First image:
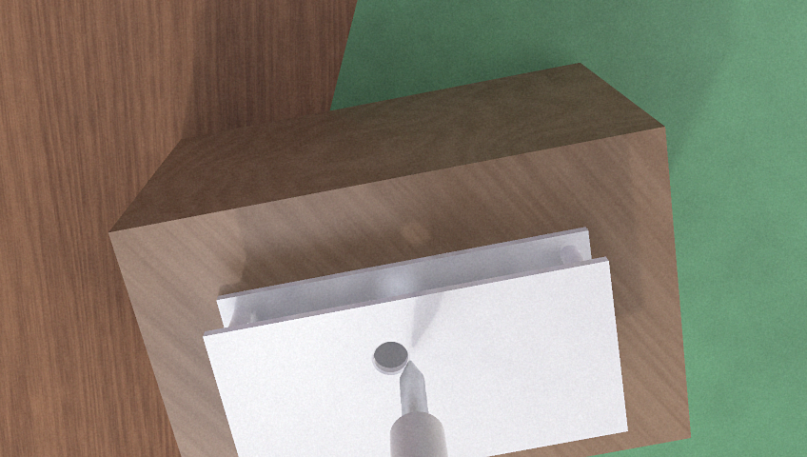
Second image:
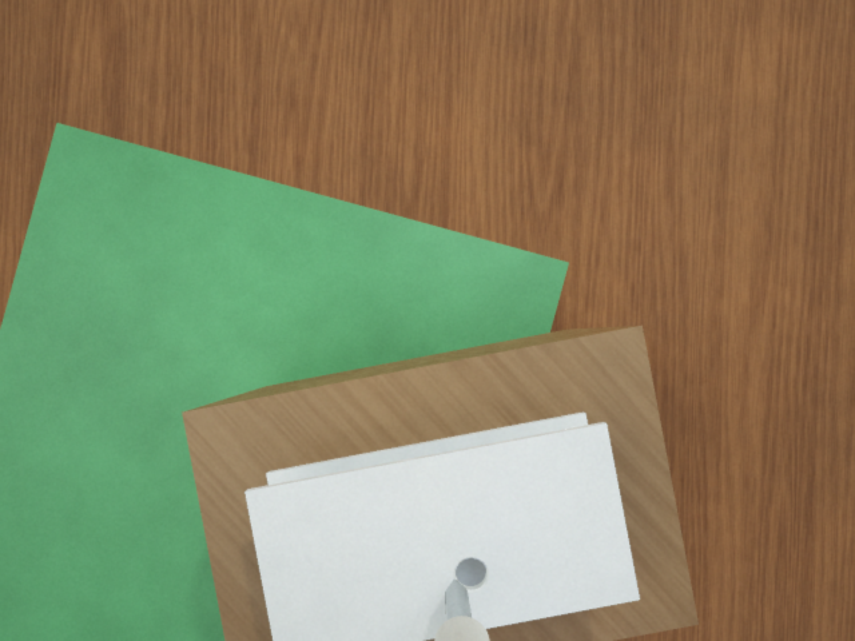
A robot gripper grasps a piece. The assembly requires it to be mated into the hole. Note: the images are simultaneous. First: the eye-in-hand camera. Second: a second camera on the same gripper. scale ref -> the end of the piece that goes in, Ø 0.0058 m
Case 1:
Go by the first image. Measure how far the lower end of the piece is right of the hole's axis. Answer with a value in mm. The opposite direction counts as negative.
+4.5
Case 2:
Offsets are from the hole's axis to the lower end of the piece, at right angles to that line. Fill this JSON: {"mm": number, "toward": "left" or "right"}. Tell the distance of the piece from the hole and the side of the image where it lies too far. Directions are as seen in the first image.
{"mm": 4.5, "toward": "right"}
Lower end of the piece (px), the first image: (410, 361)
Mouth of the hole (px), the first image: (390, 358)
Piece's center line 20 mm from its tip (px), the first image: (414, 406)
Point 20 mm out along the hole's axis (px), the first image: (393, 401)
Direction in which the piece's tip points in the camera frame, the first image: [-0.04, -0.35, 0.94]
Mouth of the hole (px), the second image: (471, 574)
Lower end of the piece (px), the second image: (454, 580)
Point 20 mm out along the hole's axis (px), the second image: (477, 610)
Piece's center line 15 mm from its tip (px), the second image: (457, 607)
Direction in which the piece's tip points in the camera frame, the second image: [0.00, 0.00, 1.00]
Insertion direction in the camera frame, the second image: [0.00, 0.00, 1.00]
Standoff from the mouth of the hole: 2.7 mm
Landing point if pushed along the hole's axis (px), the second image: (454, 576)
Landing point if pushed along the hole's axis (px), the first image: (409, 356)
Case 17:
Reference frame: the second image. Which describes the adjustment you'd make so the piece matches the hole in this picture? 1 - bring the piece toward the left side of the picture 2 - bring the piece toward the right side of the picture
2
